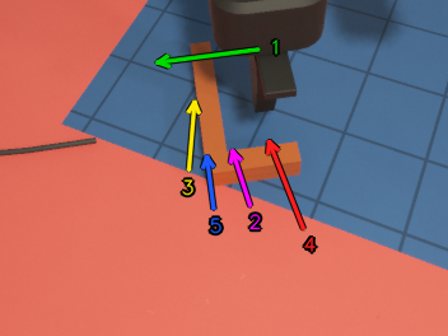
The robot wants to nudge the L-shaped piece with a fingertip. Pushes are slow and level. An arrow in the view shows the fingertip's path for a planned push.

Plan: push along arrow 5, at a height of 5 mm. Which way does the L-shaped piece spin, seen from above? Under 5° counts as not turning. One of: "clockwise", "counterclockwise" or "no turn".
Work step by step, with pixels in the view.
The push goes from (213, 208) to (206, 156).
In the view, it goes mostly up.
The center of mass is at (224, 125).
The push's line passes left of the center of mass.
Pushing up, left of the center of mass, turns it clockwise.
Answer: clockwise
